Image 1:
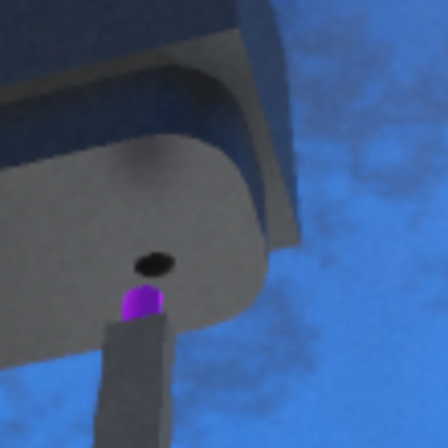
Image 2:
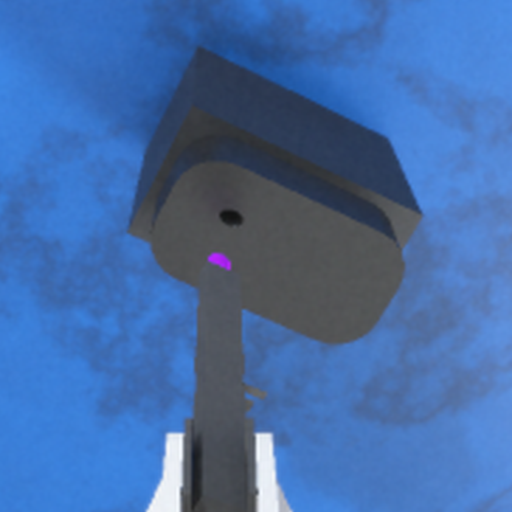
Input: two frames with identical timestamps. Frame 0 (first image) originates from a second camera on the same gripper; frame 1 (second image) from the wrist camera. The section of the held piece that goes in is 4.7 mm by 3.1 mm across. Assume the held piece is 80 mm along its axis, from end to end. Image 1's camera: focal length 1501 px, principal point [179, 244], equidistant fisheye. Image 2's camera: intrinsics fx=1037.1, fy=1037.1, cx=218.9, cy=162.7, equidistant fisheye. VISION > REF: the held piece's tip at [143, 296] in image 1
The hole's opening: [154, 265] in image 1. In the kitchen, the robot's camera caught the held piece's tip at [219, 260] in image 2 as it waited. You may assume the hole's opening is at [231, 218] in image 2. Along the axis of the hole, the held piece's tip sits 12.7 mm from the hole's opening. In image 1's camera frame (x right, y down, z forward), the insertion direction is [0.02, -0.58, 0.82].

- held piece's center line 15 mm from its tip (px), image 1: [136, 378]
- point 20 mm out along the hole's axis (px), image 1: [149, 366]
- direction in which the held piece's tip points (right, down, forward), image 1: [0.03, -0.58, 0.82]
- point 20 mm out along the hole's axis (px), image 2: [231, 258]
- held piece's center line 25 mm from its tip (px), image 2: [219, 320]
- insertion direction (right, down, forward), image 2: [0.01, -0.35, 0.94]
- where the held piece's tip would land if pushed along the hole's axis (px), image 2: [219, 235]
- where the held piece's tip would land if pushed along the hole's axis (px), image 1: [146, 234]

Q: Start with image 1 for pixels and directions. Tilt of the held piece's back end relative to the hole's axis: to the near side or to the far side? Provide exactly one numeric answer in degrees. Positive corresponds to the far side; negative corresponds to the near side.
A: 0.2

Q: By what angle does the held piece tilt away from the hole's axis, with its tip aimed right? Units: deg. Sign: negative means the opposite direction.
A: 0.4

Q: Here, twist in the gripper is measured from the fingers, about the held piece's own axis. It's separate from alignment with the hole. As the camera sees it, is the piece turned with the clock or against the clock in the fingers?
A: with

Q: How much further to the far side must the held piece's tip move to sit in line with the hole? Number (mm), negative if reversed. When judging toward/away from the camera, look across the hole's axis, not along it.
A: 4.6

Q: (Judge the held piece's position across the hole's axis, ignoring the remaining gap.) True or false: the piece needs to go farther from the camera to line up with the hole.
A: True

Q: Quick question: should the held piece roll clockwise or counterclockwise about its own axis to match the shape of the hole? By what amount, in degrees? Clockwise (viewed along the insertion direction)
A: Unclear from this view: somewhere between 16.0° clockwise and 15.0° counterclockwise. A closer look or another angle would help.

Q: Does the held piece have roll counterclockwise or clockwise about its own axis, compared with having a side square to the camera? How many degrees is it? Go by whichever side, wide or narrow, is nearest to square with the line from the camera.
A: Hard to tell from this view: probably between 6.0° clockwise and 26.0° counterclockwise. A closer look or another angle would help.
